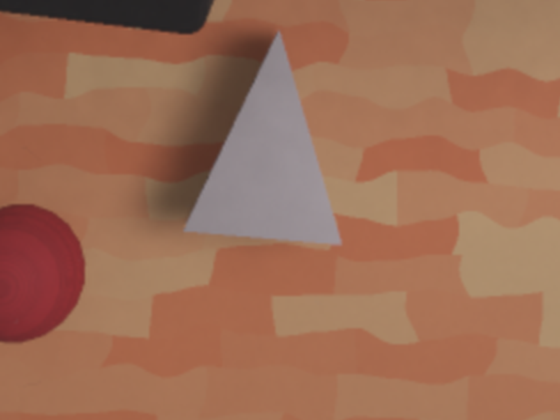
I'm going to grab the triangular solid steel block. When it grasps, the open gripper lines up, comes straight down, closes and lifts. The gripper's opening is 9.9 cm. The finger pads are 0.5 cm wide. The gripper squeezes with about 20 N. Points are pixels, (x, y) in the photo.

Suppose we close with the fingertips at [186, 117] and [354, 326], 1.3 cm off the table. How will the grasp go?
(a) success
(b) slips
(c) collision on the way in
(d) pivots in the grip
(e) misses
b
